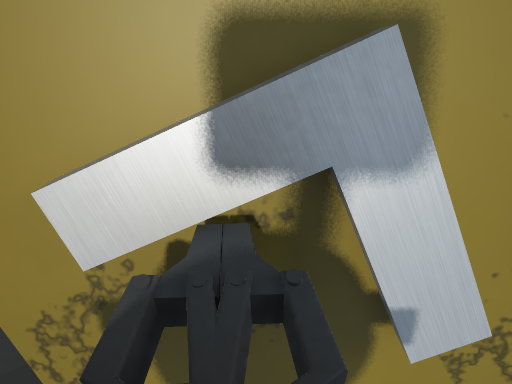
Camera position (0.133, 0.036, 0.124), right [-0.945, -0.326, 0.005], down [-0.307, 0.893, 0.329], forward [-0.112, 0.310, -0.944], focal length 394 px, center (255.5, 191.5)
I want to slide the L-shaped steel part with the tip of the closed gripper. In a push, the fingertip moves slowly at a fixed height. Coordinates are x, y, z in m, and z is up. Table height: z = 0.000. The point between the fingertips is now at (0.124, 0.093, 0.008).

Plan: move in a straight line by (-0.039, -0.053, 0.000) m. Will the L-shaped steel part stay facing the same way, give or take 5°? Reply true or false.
true

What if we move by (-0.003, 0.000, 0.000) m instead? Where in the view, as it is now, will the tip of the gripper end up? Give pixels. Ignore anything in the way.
(233, 242)

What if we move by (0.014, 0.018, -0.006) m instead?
(171, 263)

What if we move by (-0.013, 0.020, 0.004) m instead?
(243, 307)
